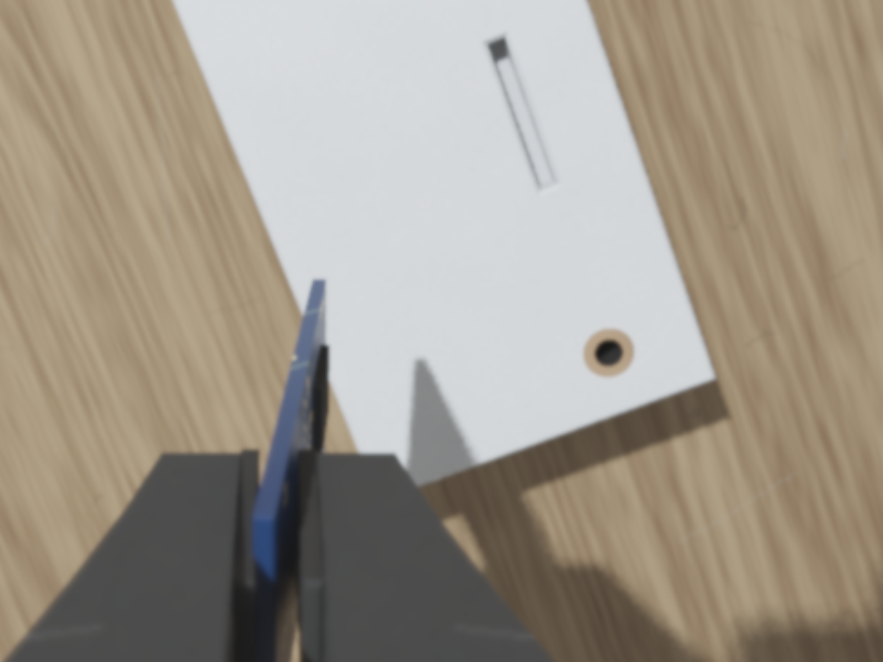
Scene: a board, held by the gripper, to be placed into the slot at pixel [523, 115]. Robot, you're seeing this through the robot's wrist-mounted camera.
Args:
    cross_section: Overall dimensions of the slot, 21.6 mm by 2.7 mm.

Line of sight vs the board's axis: 22°
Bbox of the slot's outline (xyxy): [487, 36, 558, 191]

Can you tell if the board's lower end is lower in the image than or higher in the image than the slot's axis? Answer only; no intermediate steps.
Lower

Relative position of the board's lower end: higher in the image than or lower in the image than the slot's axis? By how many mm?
Lower, 25.7 mm

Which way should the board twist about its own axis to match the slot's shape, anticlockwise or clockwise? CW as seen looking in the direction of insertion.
Anticlockwise

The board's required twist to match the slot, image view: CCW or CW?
CCW

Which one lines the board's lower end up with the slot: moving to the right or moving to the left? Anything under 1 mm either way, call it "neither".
Right

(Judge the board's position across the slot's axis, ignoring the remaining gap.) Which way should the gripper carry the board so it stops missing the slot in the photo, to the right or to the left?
It should carry it to the right.

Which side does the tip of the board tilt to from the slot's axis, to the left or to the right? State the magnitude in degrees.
Right, 4°

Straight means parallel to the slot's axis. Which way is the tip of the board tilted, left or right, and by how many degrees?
Right, 4 degrees
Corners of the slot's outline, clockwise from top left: (487, 44), (506, 36), (558, 184), (540, 191)
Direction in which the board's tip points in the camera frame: [0.10, -0.34, 0.94]
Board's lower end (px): (319, 362)

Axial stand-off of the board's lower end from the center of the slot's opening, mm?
Unclear from nearly end-on: probably 23 to 42 mm. A side view would settle it.
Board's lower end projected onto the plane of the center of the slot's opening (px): (321, 296)
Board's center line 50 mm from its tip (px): (273, 597)

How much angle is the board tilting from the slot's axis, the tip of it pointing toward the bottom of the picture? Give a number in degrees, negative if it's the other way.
-6

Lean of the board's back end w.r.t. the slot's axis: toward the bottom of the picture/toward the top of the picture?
Down
